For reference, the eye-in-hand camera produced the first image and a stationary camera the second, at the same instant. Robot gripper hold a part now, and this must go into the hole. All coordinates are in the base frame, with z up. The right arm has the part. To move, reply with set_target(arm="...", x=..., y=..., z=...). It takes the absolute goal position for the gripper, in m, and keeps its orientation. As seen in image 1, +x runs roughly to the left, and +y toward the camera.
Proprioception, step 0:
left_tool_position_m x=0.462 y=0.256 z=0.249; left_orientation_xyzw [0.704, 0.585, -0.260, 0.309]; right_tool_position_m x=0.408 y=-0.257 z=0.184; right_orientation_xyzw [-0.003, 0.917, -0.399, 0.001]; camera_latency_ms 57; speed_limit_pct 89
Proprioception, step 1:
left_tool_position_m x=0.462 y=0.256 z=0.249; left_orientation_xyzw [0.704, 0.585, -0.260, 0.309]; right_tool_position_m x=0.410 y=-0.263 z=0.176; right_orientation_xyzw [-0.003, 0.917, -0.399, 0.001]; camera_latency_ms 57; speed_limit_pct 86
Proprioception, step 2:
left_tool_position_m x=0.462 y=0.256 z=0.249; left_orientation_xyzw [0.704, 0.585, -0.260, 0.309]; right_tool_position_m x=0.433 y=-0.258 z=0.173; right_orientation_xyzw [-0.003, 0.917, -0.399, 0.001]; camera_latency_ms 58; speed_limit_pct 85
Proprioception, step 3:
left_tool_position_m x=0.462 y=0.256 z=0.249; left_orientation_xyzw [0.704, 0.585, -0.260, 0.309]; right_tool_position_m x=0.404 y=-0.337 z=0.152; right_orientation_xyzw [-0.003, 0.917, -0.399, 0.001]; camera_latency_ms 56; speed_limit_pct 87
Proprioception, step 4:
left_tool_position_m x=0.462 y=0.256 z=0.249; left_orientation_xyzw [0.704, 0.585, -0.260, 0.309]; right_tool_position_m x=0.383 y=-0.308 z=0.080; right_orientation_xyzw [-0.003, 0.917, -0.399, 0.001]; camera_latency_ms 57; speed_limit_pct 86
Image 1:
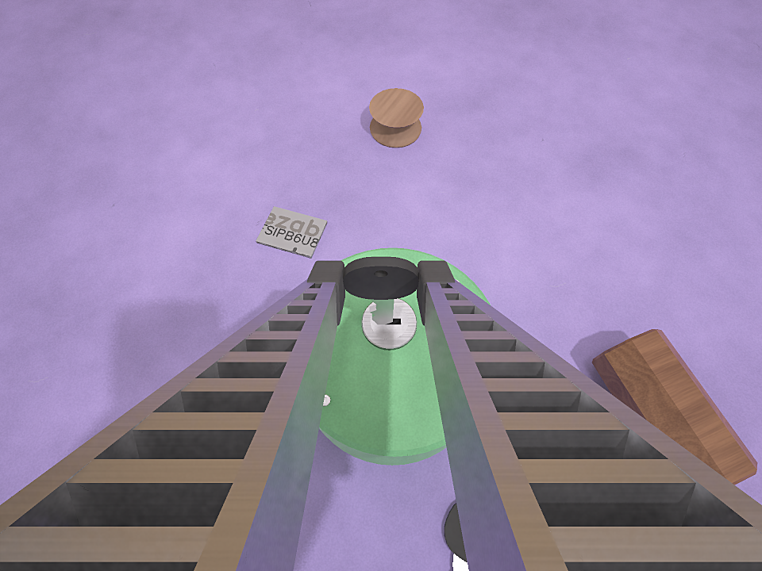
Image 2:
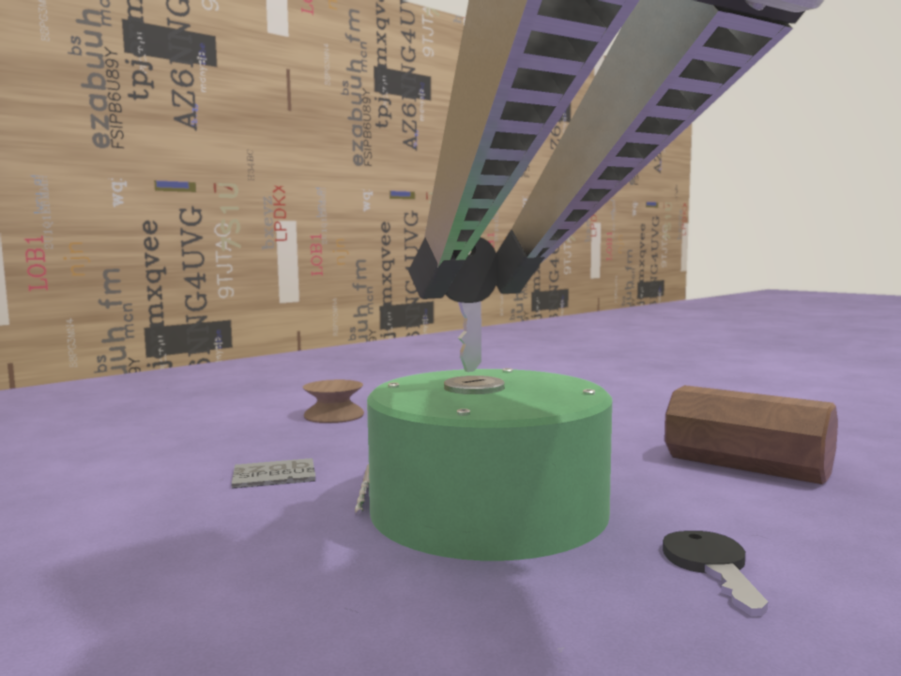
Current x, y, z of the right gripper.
x=0.383 y=-0.308 z=0.080
